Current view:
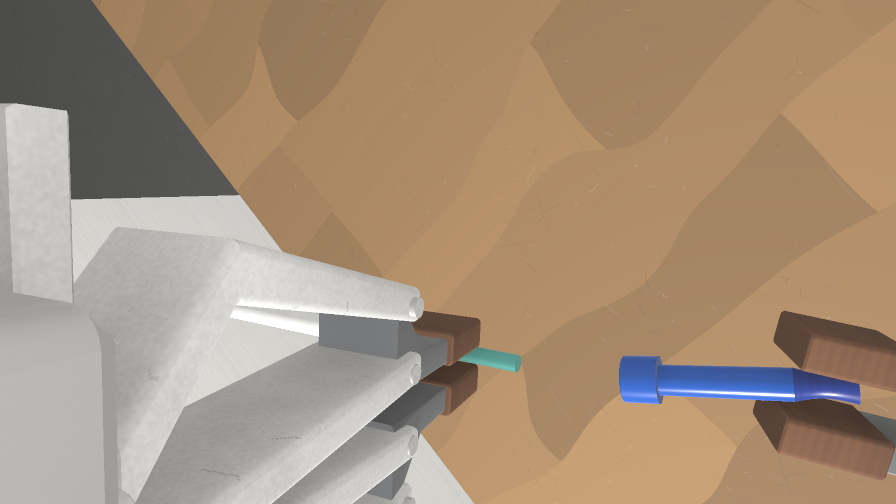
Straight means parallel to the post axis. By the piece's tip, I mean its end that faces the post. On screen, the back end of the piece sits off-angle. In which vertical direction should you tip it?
Down
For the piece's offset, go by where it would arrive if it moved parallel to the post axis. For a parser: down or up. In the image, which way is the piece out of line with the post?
up
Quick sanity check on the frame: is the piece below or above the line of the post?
Above
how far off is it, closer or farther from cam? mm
farther, 4.7 mm
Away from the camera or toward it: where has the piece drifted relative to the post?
Away from it
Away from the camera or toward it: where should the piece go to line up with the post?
Toward it
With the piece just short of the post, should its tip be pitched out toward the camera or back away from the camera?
Out toward the camera
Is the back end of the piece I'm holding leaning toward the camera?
Yes.
